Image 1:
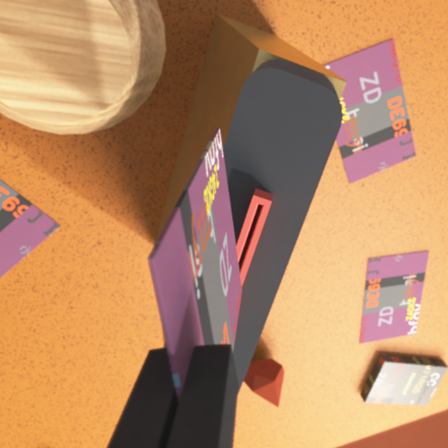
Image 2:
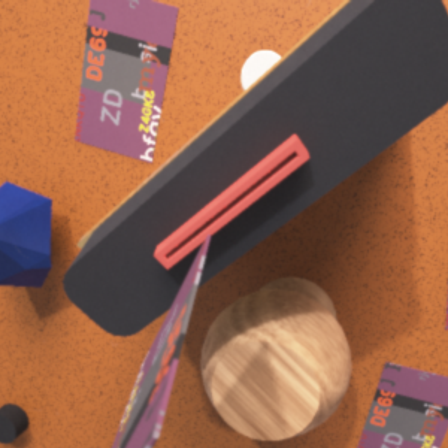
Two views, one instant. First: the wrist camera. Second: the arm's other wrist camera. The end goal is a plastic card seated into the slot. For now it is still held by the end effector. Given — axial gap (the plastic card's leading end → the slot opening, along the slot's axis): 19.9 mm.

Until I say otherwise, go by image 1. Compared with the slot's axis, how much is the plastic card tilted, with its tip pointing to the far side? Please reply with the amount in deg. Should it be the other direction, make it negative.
0
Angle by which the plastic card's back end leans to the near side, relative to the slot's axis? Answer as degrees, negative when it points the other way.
0
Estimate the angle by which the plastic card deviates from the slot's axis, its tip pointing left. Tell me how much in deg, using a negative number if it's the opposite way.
2
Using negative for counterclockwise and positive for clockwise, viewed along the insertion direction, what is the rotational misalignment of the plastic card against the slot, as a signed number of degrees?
-24°
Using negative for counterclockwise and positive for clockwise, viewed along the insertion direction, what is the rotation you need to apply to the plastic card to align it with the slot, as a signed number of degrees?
+24°
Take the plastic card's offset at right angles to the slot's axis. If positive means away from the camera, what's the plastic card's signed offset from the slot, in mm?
-28.6 mm
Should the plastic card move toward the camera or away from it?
away
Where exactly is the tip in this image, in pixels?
(230, 214)
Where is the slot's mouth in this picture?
(237, 271)
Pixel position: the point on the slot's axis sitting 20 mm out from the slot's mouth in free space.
(230, 298)
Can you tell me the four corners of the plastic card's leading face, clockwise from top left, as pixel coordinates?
(217, 132), (220, 132), (241, 286), (238, 286)
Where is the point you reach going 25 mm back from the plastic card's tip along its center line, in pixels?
(221, 248)
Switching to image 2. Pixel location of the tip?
(173, 305)
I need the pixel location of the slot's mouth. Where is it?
(227, 209)
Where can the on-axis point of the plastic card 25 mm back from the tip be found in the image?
(159, 348)
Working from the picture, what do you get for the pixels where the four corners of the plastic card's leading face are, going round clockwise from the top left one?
(206, 237), (208, 239), (145, 363), (143, 362)
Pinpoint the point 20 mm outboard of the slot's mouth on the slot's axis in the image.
(224, 233)
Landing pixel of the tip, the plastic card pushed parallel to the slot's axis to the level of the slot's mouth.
(180, 277)
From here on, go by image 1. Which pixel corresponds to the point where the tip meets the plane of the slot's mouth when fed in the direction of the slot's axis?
(238, 194)
